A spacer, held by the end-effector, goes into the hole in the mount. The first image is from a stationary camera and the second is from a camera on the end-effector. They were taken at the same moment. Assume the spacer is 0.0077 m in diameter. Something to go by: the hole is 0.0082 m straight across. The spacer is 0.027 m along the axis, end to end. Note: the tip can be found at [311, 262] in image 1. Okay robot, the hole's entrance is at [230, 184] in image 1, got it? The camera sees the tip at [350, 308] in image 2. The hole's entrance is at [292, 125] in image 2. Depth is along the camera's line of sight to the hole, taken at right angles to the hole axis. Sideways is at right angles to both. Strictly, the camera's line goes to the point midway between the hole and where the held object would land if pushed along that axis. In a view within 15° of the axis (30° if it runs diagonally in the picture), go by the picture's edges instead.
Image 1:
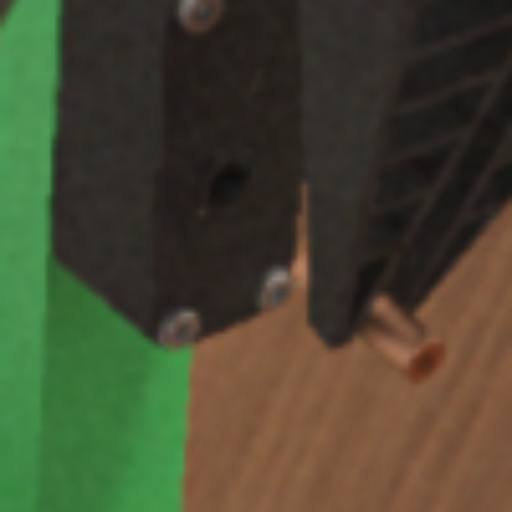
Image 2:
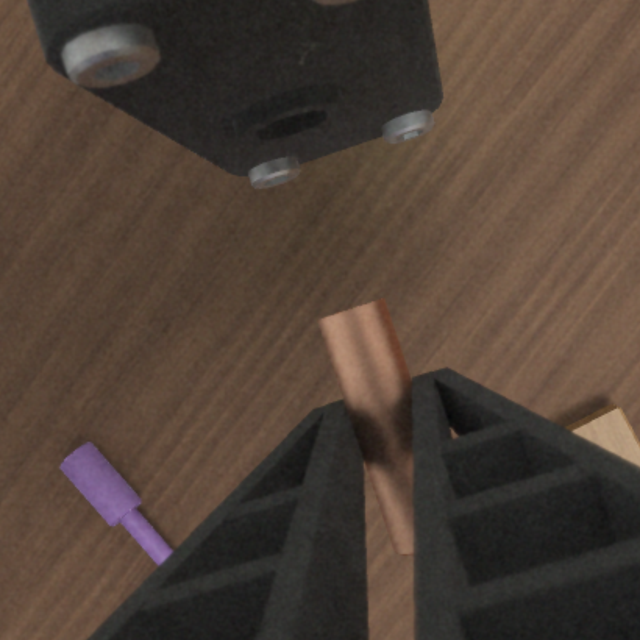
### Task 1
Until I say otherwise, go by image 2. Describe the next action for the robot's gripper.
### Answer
Tilt the spacer's tail end 3° closer to the camera, pivoting on its tip. Move the spacer 2 mm closer to the camera. Then slide it straight in.
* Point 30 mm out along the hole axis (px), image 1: [355, 282]
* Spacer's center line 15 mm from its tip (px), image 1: [375, 317]
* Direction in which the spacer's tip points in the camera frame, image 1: [-0.56, -0.56, 0.61]
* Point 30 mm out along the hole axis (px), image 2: [378, 394]
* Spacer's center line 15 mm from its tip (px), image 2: [394, 439]
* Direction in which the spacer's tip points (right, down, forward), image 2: [-0.32, -0.95, -0.04]
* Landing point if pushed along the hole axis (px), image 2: [293, 130]
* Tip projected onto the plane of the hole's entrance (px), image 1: [227, 196]
